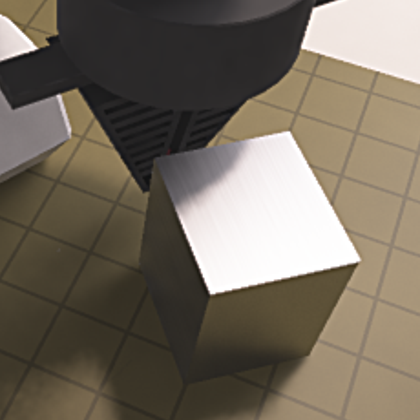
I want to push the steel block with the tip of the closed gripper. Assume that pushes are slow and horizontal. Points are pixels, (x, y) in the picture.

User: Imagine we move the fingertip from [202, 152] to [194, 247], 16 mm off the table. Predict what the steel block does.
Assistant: It slides, and turns counterclockwise by about 10° (seen from above).
